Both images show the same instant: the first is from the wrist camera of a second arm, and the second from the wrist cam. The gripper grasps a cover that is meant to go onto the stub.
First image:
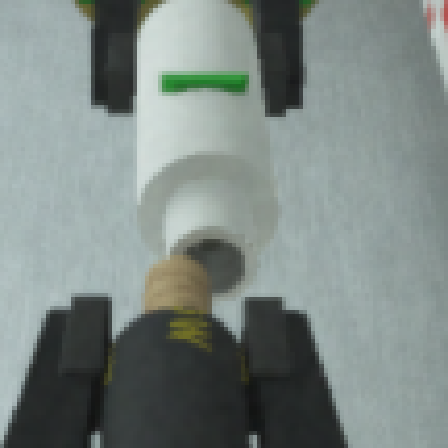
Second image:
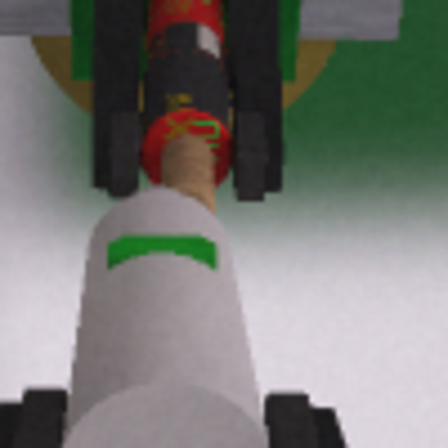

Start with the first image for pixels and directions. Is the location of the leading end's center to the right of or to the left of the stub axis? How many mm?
right, 4.9 mm
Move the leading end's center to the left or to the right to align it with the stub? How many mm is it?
left, 4.9 mm
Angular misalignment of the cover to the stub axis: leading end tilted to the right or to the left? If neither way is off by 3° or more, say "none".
none
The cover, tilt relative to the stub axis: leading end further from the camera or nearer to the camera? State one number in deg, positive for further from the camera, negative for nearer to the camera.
6.3
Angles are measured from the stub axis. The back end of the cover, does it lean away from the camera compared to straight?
No
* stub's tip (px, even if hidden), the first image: (177, 281)
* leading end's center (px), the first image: (211, 267)
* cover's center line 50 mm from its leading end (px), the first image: (200, 109)
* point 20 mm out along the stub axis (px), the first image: (178, 219)
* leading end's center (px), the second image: (157, 225)
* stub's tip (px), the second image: (187, 210)
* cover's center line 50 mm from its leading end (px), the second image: (162, 371)
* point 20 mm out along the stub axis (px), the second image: (188, 271)
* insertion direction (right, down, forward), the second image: [0.03, -0.59, 0.81]
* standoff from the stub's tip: 4.8 mm
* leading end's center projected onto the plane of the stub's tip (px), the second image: (157, 211)
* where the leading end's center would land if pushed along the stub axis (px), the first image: (212, 283)
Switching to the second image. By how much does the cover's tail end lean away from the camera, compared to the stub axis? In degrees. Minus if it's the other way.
-6.3
